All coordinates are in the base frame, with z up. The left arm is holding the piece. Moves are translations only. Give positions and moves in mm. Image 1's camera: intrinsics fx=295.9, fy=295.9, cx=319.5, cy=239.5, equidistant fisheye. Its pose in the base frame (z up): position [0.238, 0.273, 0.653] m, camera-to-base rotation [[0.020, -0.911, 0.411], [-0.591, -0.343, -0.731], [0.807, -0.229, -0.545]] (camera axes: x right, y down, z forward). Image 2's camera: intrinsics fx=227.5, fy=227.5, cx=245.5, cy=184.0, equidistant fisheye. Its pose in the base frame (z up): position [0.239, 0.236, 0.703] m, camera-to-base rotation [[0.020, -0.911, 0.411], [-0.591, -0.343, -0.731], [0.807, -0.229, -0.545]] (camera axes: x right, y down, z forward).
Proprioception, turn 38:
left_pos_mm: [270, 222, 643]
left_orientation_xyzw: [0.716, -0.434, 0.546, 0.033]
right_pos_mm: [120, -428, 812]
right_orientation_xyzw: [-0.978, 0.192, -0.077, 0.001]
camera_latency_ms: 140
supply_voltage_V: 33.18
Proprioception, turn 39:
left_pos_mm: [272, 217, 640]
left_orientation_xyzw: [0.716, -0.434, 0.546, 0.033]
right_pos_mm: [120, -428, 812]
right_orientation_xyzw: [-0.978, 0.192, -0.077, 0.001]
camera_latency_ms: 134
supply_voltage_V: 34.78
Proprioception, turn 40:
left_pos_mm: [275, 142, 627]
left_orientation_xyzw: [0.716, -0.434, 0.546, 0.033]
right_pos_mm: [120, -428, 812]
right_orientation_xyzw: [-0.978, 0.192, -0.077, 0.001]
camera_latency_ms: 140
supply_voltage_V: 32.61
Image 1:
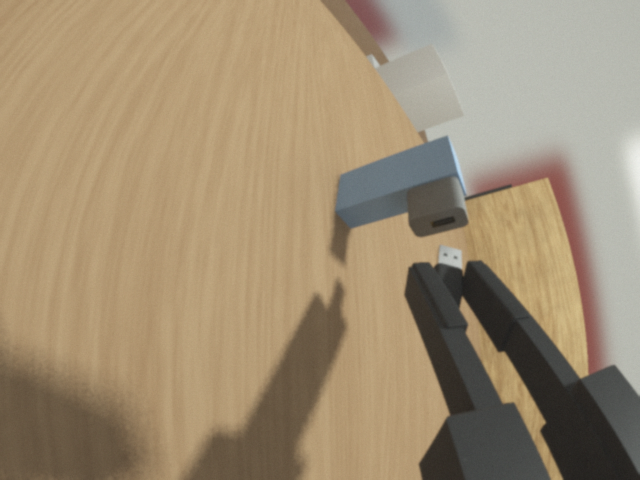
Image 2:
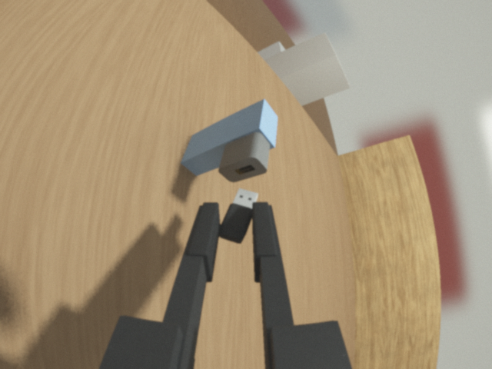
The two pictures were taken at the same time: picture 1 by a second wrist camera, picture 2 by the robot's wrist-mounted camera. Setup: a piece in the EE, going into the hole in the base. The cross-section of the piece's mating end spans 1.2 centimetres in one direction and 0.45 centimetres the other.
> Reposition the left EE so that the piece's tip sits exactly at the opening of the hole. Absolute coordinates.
[289, 146, 627]

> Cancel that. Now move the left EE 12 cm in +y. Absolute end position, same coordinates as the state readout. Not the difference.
[275, 262, 627]
